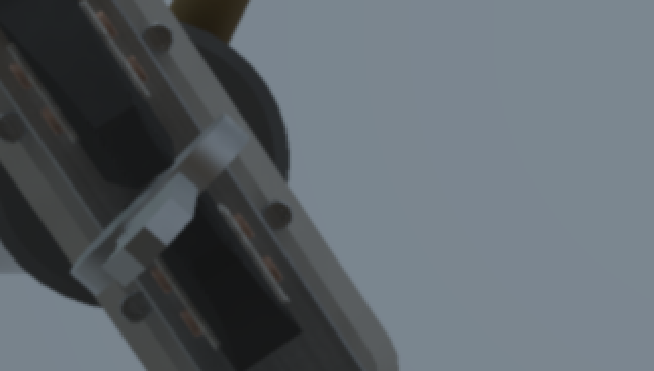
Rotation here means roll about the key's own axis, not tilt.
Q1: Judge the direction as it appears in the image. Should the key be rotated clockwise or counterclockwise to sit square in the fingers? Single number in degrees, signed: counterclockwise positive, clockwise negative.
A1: -14
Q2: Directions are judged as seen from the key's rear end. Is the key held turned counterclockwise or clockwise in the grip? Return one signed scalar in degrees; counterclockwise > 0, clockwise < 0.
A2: -14
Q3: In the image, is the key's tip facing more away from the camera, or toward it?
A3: toward
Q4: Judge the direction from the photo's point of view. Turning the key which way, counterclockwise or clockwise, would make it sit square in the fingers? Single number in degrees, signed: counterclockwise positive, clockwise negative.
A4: -14
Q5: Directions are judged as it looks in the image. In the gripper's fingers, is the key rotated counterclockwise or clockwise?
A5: counterclockwise
